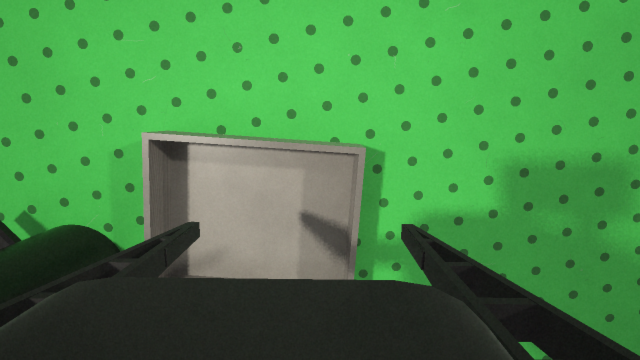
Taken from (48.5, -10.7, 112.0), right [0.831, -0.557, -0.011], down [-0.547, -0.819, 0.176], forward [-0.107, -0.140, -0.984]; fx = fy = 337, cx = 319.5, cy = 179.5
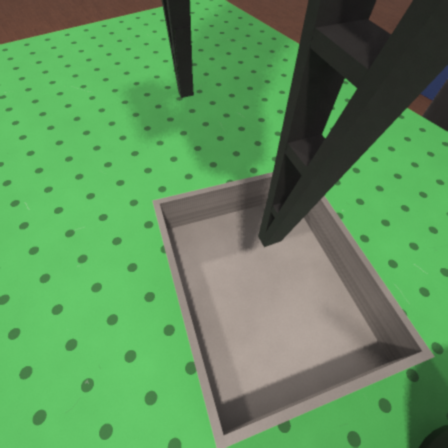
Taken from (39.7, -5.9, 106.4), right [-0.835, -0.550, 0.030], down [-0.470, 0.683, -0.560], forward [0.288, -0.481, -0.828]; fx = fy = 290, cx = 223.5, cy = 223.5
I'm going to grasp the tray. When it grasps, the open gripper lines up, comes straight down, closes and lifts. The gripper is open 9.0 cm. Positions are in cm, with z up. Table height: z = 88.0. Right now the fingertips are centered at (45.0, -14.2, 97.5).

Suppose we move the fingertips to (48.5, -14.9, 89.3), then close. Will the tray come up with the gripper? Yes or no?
Yes

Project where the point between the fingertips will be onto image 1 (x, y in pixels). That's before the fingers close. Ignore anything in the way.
(357, 172)

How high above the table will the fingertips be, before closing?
1.3 cm

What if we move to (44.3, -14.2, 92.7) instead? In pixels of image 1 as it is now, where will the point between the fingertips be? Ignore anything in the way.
(297, 210)

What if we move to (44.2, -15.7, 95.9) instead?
(307, 251)

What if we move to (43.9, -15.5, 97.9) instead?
(296, 269)

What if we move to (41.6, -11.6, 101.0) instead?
(171, 254)
